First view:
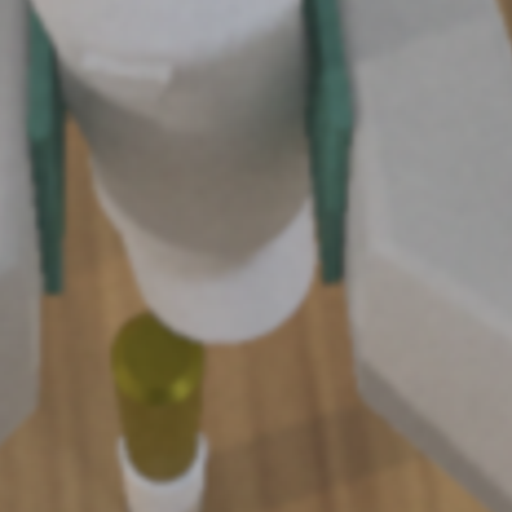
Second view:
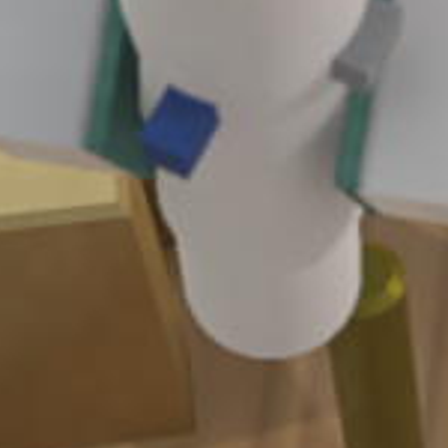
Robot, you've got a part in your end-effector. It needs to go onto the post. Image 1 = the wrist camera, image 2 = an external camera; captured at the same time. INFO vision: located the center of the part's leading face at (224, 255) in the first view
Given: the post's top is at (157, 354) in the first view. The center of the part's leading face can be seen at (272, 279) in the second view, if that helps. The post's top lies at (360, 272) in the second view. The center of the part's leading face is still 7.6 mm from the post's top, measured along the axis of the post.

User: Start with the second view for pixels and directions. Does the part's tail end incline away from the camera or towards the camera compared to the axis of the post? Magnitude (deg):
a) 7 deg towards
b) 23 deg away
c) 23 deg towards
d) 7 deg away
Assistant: a

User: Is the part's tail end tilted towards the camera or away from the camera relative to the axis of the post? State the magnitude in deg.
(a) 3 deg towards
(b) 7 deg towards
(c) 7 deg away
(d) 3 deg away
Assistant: b

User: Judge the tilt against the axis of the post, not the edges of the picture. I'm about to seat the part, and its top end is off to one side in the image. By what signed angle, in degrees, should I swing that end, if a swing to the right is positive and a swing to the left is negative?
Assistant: -3°

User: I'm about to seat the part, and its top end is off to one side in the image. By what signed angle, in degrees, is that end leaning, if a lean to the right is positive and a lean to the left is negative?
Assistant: 3°

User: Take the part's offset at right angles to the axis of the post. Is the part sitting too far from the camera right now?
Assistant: No

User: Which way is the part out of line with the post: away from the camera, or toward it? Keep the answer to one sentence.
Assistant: It is out of line toward the camera.

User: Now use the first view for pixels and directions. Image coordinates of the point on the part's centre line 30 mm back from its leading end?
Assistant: (191, 92)

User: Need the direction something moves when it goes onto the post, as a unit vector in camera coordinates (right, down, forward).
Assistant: [0.00, 0.43, 0.91]

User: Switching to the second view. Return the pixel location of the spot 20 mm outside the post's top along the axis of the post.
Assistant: (342, 147)

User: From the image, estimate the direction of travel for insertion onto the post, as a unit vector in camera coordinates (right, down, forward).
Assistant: [-0.02, 0.47, 0.88]

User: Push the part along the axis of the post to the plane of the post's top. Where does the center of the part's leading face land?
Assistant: (281, 322)

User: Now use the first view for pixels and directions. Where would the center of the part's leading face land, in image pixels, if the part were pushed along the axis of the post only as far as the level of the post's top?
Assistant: (222, 278)

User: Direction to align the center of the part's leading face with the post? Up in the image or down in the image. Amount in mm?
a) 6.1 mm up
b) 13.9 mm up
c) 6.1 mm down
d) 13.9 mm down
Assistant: c

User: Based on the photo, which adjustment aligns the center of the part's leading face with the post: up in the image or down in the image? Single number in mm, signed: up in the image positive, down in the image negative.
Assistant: -6.1
